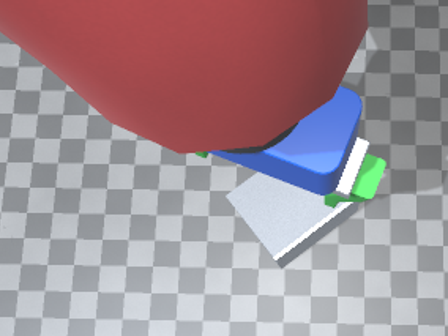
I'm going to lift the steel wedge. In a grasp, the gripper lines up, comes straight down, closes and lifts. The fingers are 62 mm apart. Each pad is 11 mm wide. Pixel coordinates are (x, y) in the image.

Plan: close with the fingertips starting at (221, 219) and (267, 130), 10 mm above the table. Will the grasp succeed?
No
